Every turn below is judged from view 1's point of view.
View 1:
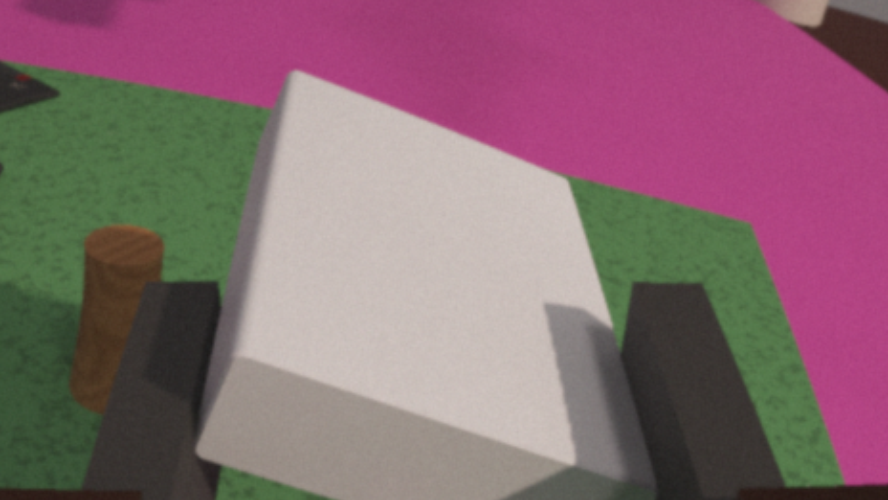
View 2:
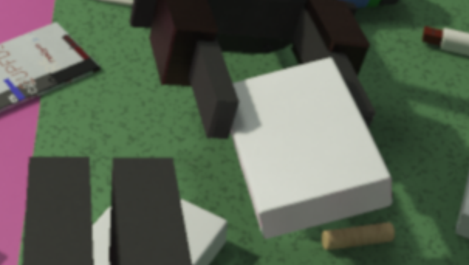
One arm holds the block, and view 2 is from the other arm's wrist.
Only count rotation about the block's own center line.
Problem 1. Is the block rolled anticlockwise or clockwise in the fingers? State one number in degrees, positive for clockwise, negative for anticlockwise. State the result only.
23
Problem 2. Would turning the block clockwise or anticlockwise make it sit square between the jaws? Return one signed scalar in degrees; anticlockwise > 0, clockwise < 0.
23
